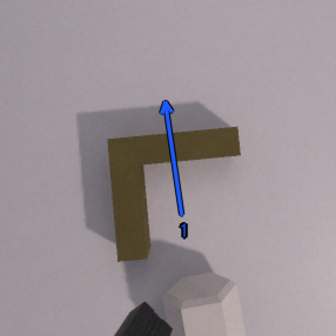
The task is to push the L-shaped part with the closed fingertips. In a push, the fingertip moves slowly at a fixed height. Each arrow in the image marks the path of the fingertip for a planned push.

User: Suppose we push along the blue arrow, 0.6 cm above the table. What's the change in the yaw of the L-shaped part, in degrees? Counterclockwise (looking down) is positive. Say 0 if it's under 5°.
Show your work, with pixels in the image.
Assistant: The push goes from (181, 214) to (165, 102).
In the image, it goes mostly up.
The center of mass is at (156, 172).
The push's line passes right of the center of mass.
Pushing up, right of the center of mass, turns it counterclockwise.
Answer: 30
